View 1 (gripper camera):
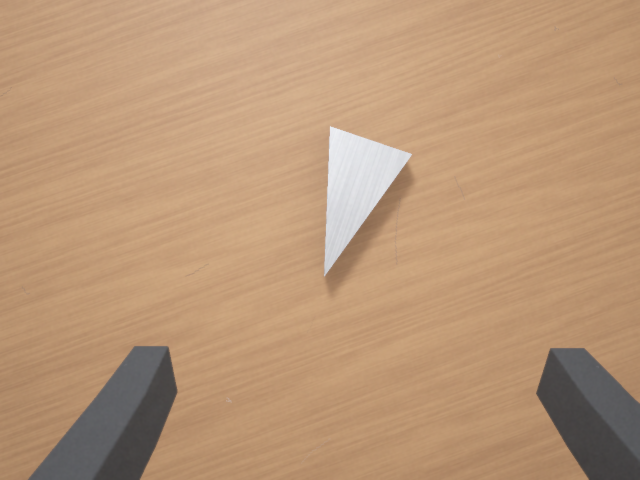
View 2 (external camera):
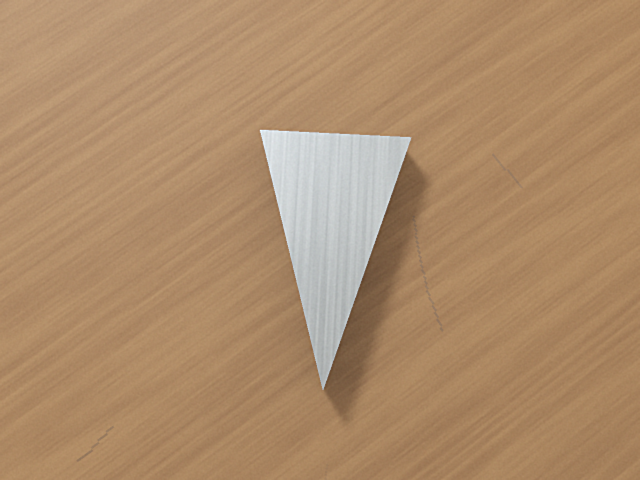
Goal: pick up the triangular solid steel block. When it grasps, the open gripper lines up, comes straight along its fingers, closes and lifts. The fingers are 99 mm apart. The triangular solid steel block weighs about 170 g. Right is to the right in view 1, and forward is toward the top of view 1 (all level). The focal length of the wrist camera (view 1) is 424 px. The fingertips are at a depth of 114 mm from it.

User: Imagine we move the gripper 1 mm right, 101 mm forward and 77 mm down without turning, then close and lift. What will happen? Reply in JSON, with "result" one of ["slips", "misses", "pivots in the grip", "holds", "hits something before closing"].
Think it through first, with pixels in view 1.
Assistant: Open fingertips: (237, 108) and (450, 108)
Their height above the table: 39 mm
Way in: clear.
Between the pads: nothing. They close 43 mm to the side of it.
Answer: {"result": "misses"}
